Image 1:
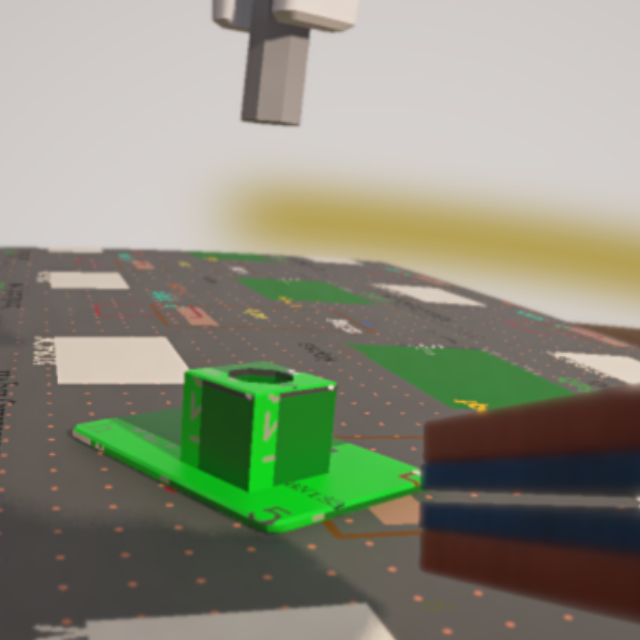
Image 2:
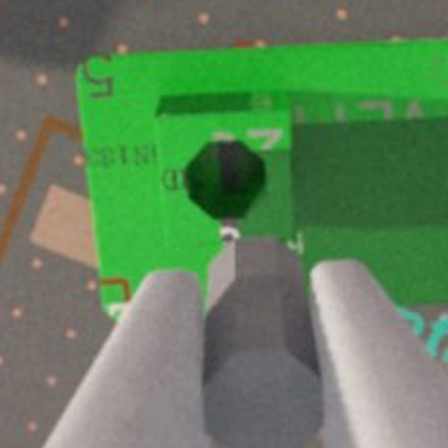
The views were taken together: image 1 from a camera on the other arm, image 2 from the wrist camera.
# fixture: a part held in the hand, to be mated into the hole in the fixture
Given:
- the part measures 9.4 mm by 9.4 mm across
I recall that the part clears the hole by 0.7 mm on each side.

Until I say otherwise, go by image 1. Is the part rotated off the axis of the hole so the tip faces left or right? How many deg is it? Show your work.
Tip at (270,122)
10 mm back along its center line: (276,62)
If it were straight, that would be at (276,62)
The difference has a component of 0.0 px left
At about 6.28 px/mm, that's 0.0 / 6.28 = 0.0 mm
Its back end leans asin(0.0 / 10) = 0° that way
Final answer: 0°
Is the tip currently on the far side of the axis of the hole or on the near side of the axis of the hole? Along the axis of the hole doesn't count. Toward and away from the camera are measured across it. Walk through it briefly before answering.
Image 1: tip at (270,122), hole at (260,375)
Image 2: tip at (256,281), hole at (226,180)
Let g be the gap along the axis, d the offset away from image 1's camera, and s the offset to the right in image 1
s ≈ -2.0 mm
In image 1 it looks 40.9 mm out along the axis: 0.98 g + 0.22 d = 40.9
In image 2 it looks 3.2 mm across the axis (right is positive): 0.8 d - 0.6 s = 3.2
Solving: g = 41.2 mm, d = 2.5 mm
Final answer: far side
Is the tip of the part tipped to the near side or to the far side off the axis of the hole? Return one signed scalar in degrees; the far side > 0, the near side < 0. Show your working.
Tip at (270,122)
10 mm back along its center line: (276,62)
If it were straight, that would be at (276,62)
The difference has a component of 0.0 px to the near side
At about 0.84 px/mm, that's 0.0 / 0.84 = 0.0 mm
Its back end leans asin(0.0 / 10) = 0° that way
Final answer: 0
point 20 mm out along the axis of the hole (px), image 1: (270,254)
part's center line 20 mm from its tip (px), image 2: (260,357)
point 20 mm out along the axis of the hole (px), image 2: (226,222)
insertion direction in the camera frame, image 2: [-0.07, -0.39, 0.92]
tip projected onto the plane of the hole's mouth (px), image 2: (250,180)
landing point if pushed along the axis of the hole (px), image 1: (248,371)
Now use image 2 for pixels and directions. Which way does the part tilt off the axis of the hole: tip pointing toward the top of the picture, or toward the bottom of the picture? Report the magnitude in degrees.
0°
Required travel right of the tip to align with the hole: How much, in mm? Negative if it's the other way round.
-3.2
